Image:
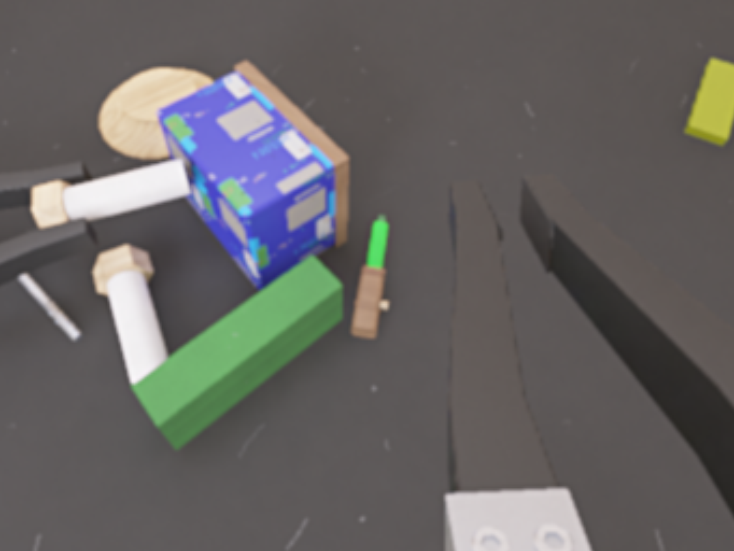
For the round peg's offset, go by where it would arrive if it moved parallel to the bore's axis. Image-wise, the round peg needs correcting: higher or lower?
Lower
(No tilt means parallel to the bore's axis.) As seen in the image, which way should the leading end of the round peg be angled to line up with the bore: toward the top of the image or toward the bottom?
top
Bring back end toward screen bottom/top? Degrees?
Toward screen bottom, 14°
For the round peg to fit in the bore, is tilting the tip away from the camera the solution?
Yes
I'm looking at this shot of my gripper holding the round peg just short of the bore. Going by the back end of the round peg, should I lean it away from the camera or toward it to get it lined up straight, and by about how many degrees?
Toward the camera, 17°
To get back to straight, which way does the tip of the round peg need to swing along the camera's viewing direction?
Away from the camera
